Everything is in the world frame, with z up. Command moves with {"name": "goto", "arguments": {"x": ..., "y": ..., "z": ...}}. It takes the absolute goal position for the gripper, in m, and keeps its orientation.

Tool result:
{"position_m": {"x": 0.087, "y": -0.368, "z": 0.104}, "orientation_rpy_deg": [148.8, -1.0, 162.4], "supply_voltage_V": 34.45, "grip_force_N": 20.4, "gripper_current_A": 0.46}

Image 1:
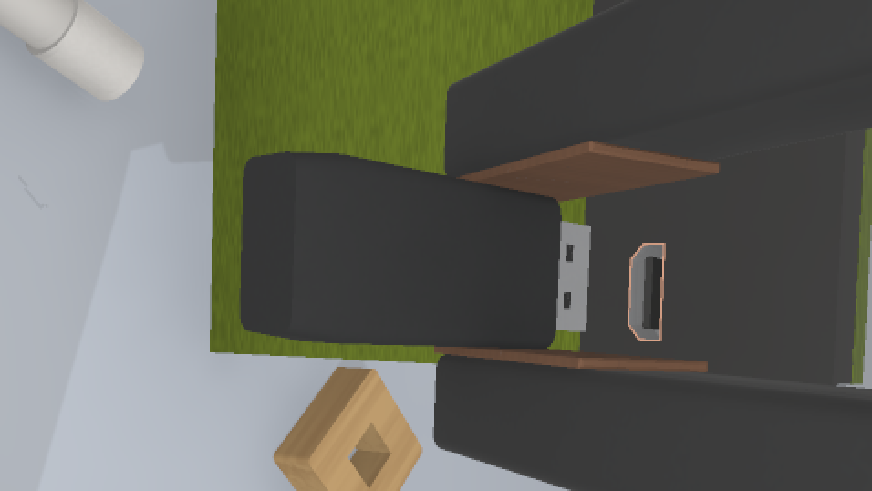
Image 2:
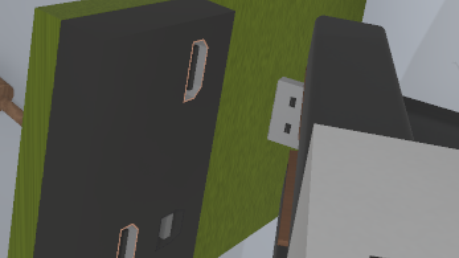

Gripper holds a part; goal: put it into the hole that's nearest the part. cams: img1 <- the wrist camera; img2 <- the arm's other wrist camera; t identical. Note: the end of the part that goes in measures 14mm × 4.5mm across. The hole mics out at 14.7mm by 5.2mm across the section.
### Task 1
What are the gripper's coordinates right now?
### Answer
{"x": 0.087, "y": -0.368, "z": 0.104}
